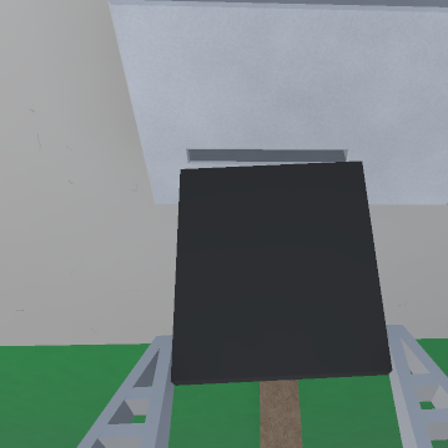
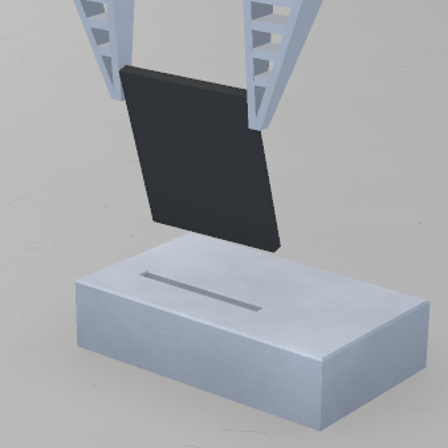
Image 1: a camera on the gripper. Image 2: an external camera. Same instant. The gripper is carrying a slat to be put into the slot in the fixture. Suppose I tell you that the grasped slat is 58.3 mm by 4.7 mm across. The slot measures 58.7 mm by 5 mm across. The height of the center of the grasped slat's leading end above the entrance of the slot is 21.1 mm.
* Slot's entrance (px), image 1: (268, 156)
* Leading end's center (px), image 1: (271, 169)
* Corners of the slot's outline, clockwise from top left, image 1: (188, 150), (348, 151), (346, 163), (189, 162)
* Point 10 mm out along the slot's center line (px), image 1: (269, 172)
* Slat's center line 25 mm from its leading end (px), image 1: (274, 235)
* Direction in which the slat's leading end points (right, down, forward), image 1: [-0.05, -0.92, 0.38]
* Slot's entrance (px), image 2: (200, 290)
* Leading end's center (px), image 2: (215, 234)
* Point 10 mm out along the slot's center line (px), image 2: (200, 266)
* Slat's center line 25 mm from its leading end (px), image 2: (205, 180)
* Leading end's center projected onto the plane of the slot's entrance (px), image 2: (215, 283)
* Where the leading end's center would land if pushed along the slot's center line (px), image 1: (270, 134)

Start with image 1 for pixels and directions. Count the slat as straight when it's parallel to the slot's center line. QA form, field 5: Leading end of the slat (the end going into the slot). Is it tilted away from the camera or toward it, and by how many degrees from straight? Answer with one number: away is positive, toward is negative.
-17°

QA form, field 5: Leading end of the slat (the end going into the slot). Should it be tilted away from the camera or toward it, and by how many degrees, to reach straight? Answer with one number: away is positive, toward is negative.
17°

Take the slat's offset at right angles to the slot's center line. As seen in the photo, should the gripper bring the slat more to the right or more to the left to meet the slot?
It should bring it more to the left.

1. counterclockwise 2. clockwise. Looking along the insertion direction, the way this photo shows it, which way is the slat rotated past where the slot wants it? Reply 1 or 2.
1

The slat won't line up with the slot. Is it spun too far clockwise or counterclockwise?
It's spun 3° too far counterclockwise.

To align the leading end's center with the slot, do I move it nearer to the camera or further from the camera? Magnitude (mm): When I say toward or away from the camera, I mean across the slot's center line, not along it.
9 mm further

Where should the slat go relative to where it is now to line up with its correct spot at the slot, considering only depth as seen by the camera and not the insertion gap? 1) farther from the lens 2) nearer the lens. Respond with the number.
1
